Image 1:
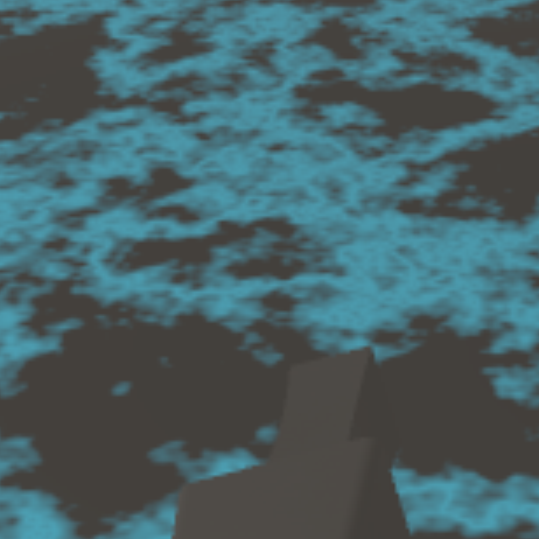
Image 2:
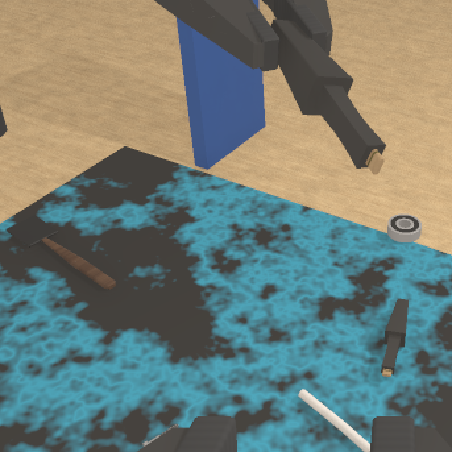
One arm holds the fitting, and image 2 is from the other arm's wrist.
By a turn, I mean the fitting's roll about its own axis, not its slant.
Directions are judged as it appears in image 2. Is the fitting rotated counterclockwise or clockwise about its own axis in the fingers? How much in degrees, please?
clockwise, 15 deg
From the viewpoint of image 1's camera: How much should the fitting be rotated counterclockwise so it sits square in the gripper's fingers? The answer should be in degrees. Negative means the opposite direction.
-15
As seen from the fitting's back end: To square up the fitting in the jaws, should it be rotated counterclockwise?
no
